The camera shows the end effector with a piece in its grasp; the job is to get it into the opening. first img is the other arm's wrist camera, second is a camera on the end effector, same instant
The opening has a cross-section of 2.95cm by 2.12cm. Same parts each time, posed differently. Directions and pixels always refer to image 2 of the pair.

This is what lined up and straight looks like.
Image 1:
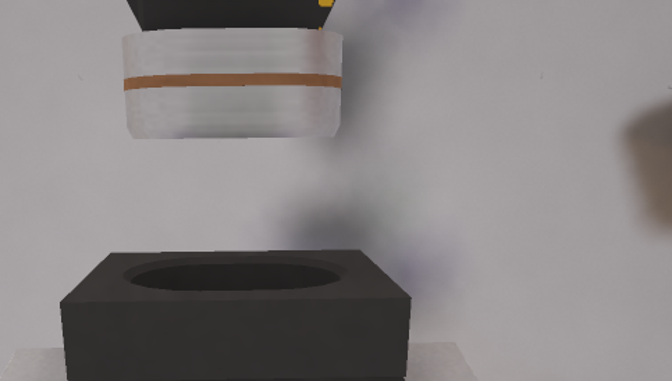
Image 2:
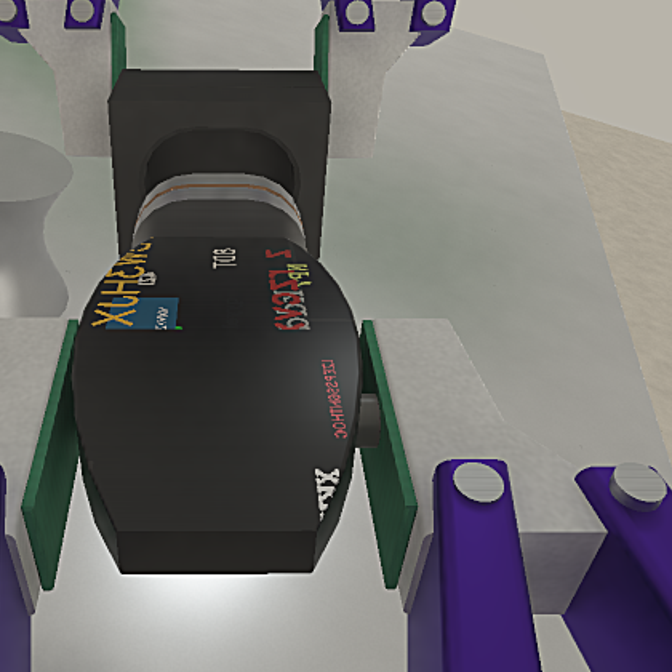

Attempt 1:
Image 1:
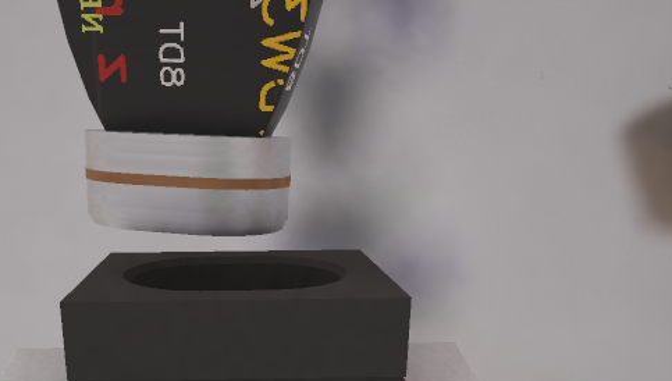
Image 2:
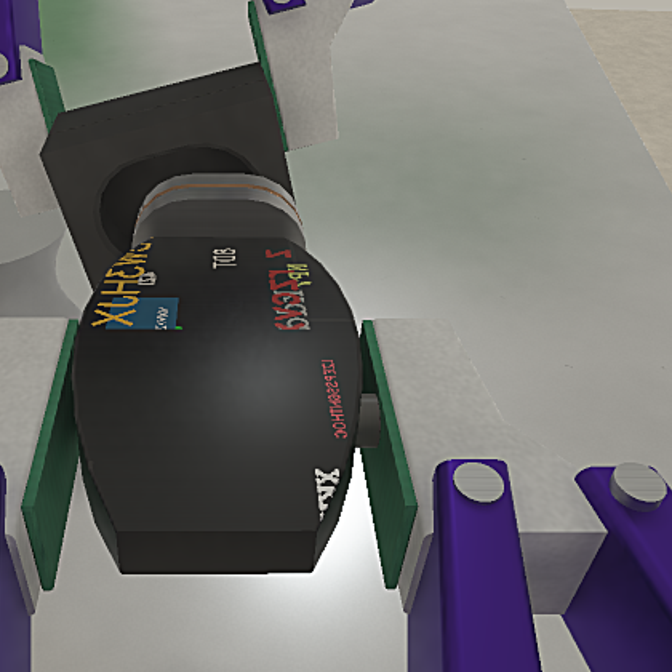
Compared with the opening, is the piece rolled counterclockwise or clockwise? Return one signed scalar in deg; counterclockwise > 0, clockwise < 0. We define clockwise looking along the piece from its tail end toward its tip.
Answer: -14.0
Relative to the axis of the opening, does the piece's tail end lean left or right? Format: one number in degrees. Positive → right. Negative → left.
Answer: -2.9
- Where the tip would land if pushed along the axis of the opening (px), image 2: [217, 208]
